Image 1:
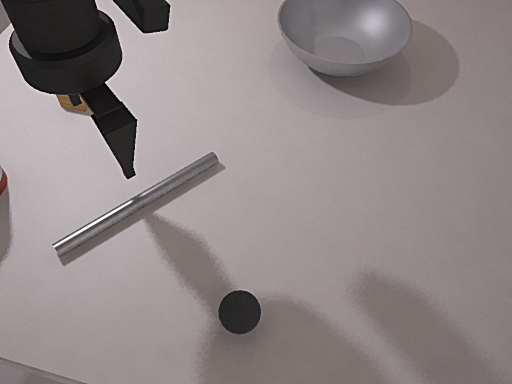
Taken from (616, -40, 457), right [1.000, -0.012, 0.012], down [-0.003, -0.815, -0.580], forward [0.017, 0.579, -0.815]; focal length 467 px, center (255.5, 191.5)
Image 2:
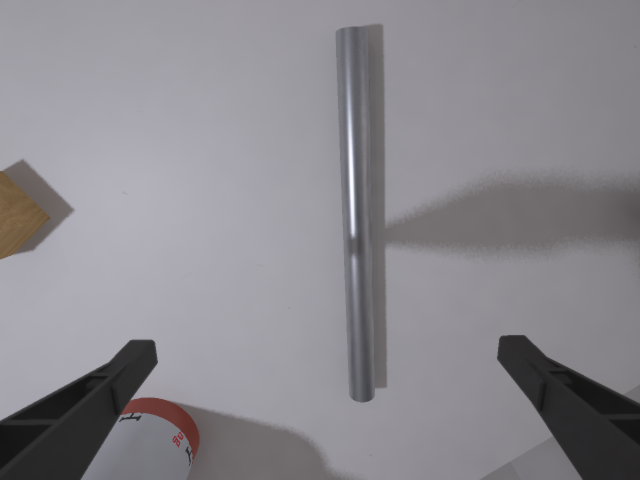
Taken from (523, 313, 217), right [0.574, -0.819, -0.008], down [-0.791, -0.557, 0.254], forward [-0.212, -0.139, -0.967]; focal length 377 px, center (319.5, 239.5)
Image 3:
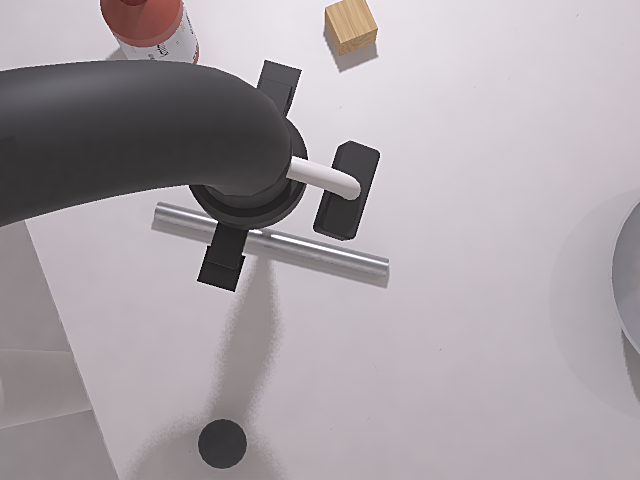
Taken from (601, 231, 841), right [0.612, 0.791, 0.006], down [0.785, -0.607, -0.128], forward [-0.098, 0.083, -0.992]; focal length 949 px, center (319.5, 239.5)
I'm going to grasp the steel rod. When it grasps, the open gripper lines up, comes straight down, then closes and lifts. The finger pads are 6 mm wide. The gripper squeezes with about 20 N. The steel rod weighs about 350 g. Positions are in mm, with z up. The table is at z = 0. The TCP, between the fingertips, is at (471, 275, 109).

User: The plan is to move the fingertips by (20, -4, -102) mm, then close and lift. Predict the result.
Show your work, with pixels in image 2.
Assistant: Open fingertips: (255, 233) and (446, 230)
Their height above the table: 7 mm
Way in: clear.
The fingers overlap it by 9 mm from their tips.
Width at the pads: 15 mm
Once gripped, the pads press on it head-on.
Weight: about 350 g
Center of mass: (357, 234), 2 mm horizontally from the middle of where it's gripped
The pads can hold that.
Answer: It's held firmly, and lifts cleanly.

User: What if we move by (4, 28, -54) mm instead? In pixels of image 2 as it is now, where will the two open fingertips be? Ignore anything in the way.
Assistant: (158, 246) and (401, 243)

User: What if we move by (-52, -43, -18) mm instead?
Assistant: (205, 472) and (470, 470)

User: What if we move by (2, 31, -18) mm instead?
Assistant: (106, 275) and (413, 270)

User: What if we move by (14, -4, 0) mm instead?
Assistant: (188, 326) and (536, 322)

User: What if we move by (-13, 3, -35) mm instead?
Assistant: (172, 324) and (433, 321)

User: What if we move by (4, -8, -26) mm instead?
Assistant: (208, 318) and (489, 315)

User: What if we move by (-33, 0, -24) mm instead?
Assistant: (143, 379) and (415, 376)

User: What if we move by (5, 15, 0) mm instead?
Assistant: (123, 316) and (473, 312)
